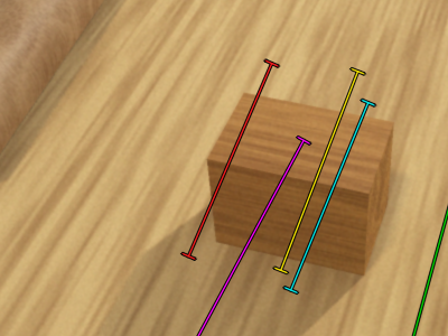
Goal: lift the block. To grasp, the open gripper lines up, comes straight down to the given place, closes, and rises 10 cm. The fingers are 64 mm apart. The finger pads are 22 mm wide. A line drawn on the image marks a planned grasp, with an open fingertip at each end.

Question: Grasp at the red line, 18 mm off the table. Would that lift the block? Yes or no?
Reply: Yes
